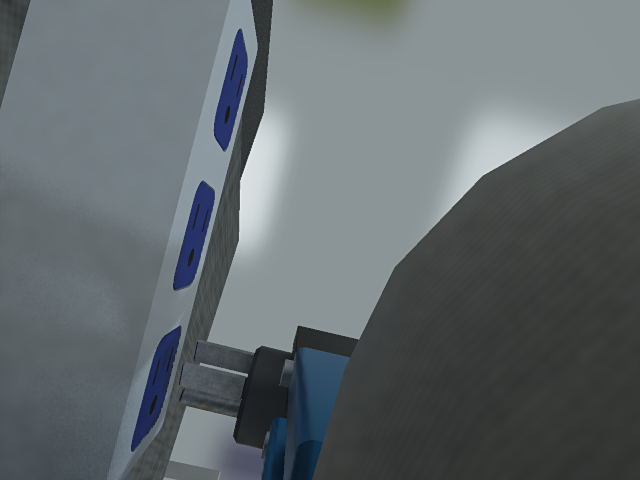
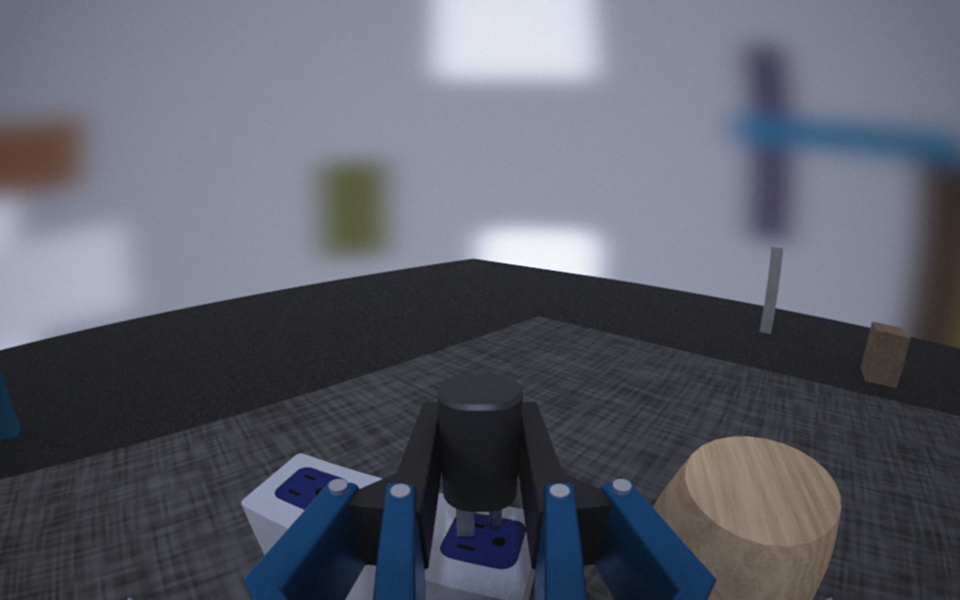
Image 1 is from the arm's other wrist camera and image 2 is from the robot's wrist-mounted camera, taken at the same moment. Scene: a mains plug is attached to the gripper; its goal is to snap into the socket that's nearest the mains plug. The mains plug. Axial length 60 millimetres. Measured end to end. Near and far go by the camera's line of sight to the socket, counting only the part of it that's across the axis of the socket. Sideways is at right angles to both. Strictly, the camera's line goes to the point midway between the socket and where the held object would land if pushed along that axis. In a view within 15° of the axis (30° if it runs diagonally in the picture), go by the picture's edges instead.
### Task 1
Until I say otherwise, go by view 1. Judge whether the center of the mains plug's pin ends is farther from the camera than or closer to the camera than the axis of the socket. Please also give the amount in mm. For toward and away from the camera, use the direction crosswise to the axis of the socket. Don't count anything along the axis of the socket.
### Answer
1 mm farther

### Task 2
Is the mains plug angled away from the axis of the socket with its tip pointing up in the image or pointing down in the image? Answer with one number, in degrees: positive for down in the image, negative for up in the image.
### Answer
-1

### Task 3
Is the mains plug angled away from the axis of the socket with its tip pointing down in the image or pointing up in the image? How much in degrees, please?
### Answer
1 degree up

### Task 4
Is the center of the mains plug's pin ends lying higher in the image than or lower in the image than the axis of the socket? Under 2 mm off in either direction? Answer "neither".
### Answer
Higher

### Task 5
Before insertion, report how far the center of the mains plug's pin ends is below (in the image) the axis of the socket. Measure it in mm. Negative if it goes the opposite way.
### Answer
-3

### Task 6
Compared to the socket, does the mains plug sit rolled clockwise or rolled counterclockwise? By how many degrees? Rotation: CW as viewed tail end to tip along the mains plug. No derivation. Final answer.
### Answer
16 degrees counterclockwise

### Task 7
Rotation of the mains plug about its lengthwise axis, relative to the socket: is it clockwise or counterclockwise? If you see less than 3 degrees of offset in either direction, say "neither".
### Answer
Counterclockwise

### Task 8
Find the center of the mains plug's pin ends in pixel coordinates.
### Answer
(185, 377)

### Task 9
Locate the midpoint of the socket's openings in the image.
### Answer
(158, 383)

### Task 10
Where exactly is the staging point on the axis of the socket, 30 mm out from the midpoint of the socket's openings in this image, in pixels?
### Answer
(267, 407)

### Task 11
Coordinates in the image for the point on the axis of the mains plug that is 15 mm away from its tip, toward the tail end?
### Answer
(238, 389)

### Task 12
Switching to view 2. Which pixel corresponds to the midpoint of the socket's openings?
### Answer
(484, 538)

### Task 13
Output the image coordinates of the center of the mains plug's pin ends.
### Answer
(479, 523)

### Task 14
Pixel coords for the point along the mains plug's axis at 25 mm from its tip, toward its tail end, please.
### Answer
(479, 475)

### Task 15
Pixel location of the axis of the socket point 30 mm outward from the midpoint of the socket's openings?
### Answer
(484, 482)

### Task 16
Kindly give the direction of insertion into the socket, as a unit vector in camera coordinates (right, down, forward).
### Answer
[0.00, 0.97, 0.24]

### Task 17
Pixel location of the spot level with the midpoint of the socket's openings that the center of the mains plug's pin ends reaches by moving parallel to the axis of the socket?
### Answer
(479, 533)

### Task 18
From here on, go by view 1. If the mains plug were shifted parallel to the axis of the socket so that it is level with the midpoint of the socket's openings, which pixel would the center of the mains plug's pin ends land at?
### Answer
(163, 372)

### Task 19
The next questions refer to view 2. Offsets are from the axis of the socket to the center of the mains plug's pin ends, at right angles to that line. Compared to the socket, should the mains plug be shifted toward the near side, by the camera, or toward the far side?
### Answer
Toward the near side, 3 mm.

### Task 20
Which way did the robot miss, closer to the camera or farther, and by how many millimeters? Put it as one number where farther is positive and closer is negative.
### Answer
+3 mm
